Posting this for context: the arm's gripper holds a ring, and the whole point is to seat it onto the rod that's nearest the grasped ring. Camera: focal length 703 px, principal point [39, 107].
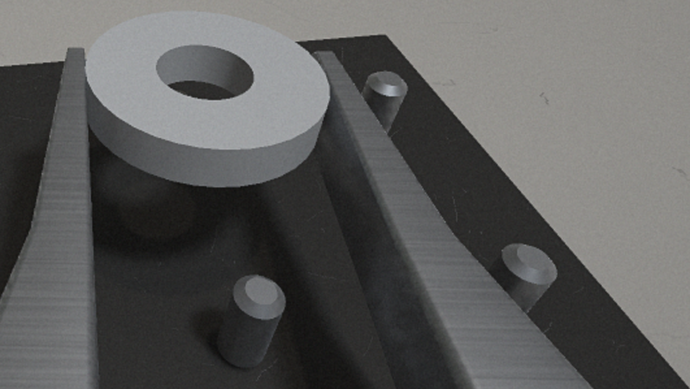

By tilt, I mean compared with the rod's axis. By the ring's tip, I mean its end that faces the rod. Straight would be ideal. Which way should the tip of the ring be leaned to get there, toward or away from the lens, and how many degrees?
Away from the lens, 4°
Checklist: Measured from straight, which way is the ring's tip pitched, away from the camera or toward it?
The tip is pitched 4° toward the camera.
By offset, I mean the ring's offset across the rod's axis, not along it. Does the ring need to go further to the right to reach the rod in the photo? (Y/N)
N
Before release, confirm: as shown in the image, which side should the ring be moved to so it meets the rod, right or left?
Left
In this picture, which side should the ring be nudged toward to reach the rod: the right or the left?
It should be nudged toward the left.
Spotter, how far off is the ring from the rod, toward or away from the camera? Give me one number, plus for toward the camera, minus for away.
+19.2 mm
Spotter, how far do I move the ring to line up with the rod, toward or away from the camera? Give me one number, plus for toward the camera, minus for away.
-19.2 mm
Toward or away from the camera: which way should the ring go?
Away from the camera
